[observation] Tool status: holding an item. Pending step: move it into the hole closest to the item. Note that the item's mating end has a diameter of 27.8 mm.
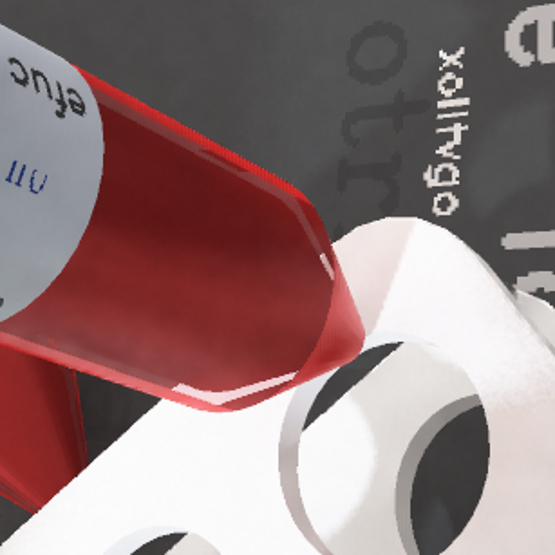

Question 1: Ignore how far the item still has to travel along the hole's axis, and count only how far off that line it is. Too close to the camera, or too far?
Too far.
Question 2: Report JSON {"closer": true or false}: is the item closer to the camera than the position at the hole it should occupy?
{"closer": false}
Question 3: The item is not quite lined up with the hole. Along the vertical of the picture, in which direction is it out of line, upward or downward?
Upward
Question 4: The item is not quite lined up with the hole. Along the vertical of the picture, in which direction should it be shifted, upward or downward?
Downward
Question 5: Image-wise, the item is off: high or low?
High
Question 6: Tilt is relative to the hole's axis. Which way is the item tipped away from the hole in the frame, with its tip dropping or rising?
rising
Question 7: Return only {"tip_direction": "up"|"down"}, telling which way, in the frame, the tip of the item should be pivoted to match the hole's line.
{"tip_direction": "down"}
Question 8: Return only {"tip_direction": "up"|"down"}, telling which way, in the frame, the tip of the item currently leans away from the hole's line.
{"tip_direction": "up"}
